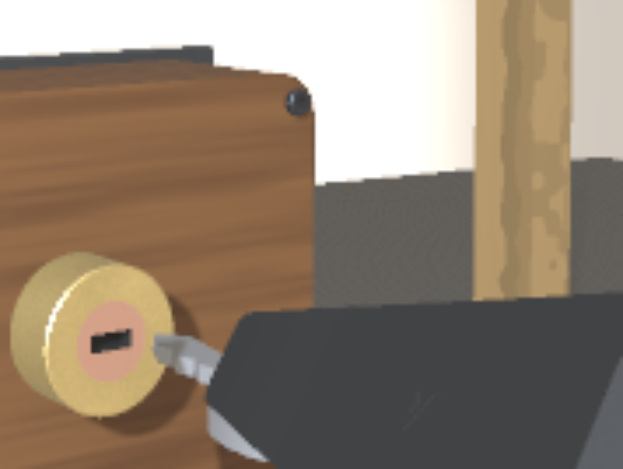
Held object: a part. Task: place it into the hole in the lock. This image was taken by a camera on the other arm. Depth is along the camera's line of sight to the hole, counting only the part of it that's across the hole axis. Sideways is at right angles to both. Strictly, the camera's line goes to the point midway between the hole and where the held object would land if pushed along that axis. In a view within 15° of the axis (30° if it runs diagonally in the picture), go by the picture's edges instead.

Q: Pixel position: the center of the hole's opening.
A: (111, 341)

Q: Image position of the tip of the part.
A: (159, 342)

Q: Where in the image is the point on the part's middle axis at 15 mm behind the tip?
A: (207, 368)

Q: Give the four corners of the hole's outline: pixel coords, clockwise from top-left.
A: (91, 335), (131, 328), (132, 347), (91, 354)

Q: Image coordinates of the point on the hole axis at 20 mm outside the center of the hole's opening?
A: (180, 370)

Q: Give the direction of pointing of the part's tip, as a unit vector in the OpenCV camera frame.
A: [-0.45, -0.07, 0.89]

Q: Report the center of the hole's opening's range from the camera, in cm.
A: 26.8 cm

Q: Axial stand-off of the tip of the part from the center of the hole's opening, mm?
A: 12 mm

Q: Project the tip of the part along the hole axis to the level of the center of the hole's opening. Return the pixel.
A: (119, 326)

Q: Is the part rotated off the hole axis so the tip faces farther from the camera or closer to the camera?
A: farther

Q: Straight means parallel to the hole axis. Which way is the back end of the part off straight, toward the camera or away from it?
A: Toward the camera, by 4.2°.

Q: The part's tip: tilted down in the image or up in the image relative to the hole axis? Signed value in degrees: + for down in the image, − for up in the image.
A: -3.4

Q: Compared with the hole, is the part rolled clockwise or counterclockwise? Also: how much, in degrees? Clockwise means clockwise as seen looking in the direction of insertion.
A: clockwise, 1.0°

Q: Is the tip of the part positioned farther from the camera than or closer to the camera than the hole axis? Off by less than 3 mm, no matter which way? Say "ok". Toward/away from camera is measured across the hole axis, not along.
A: ok

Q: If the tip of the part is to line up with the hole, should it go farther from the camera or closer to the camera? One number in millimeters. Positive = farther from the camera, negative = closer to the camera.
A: 0

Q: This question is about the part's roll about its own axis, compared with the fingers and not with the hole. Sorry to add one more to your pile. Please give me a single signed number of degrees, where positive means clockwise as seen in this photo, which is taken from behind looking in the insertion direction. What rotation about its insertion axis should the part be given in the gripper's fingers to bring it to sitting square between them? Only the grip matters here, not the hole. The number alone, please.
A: 31.3

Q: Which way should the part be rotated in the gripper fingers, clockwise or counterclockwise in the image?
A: Clockwise

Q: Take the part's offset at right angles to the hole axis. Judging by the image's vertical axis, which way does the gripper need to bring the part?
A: Down

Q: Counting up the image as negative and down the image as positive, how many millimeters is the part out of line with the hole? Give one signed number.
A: -3 mm
